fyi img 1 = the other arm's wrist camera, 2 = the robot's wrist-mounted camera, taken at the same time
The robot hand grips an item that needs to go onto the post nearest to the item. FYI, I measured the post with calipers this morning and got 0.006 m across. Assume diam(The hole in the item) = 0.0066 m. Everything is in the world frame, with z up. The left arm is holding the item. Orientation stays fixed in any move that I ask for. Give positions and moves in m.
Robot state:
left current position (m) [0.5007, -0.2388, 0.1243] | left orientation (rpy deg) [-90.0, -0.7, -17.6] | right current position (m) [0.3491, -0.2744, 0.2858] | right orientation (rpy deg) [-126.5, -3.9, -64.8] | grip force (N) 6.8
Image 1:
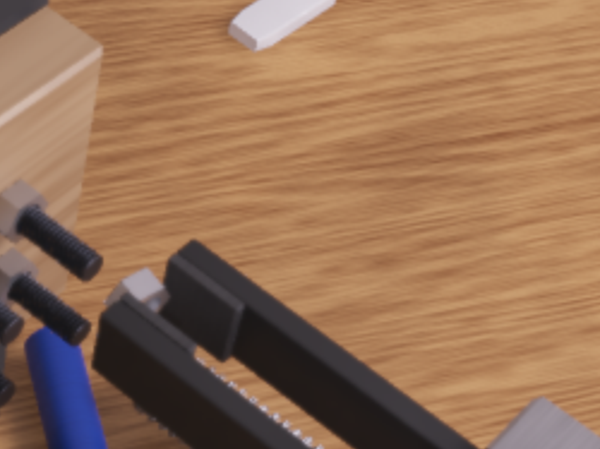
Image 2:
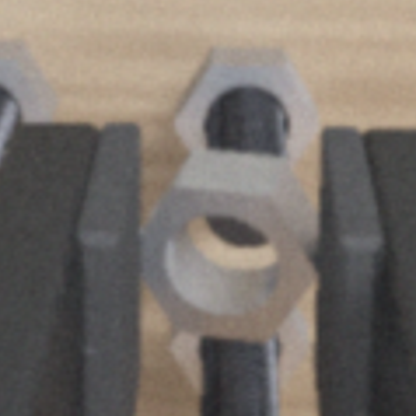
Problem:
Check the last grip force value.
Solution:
6.8 N
